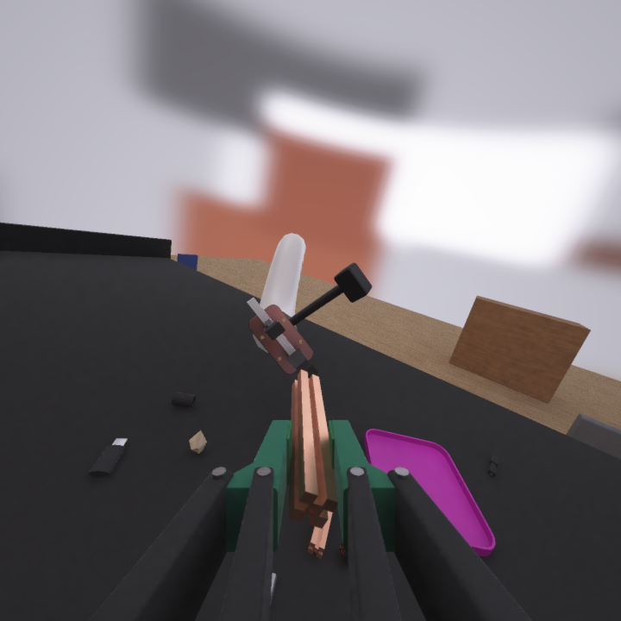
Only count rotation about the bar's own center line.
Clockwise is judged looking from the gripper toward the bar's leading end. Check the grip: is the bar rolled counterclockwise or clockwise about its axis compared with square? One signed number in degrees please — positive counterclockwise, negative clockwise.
-27
